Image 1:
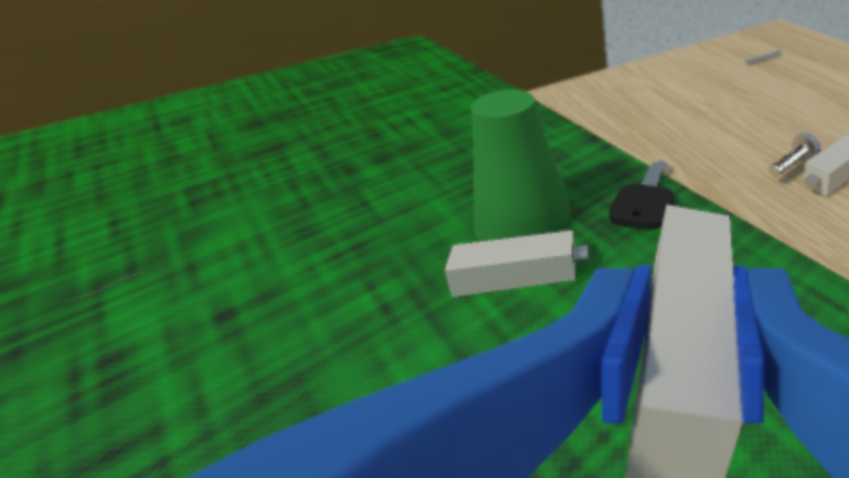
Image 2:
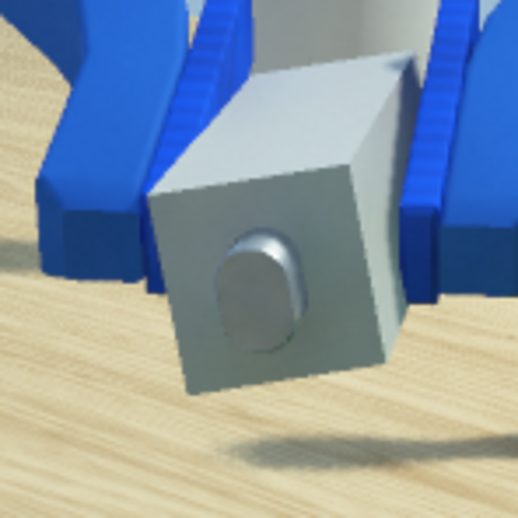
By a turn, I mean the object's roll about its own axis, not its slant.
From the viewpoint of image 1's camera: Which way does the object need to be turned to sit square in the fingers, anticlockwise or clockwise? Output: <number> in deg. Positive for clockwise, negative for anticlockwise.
-12

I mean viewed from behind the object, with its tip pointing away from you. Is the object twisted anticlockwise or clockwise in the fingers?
Clockwise

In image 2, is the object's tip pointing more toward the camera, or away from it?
Toward

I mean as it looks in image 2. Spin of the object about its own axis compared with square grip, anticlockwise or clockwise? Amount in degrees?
Anticlockwise, 12°
